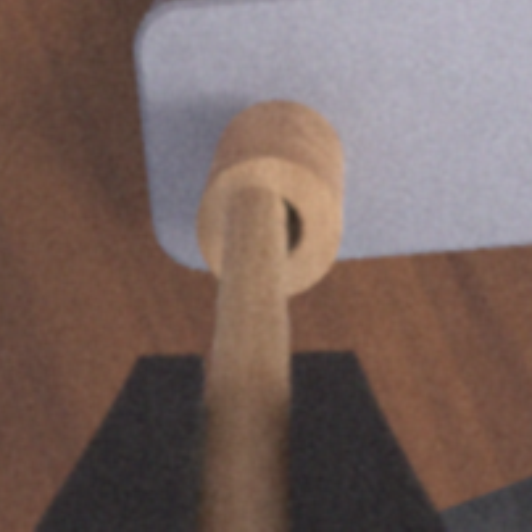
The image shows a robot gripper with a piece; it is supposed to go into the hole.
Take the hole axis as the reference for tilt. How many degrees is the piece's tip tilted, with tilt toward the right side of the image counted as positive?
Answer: -3.2°
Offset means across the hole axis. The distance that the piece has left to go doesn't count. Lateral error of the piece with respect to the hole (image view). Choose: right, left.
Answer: Left
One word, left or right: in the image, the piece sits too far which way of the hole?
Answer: left
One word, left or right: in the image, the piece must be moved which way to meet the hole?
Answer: right
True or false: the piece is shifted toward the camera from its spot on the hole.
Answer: True
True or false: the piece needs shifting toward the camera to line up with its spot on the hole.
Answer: False
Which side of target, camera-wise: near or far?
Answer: Near.
